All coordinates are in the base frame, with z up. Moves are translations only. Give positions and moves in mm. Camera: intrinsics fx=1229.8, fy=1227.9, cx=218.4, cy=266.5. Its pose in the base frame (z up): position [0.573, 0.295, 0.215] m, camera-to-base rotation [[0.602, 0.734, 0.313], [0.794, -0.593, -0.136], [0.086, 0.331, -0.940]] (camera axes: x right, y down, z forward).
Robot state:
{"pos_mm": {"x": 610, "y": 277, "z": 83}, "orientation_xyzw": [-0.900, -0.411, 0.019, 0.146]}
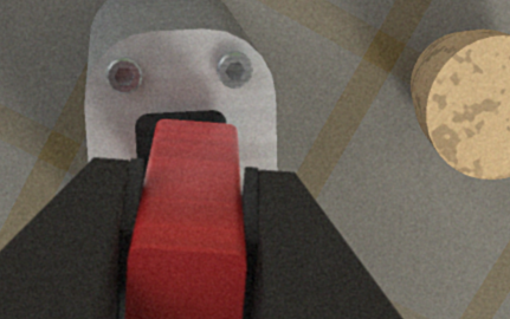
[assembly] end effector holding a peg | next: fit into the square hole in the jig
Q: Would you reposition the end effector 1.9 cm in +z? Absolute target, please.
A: {"x": 610, "y": 277, "z": 102}
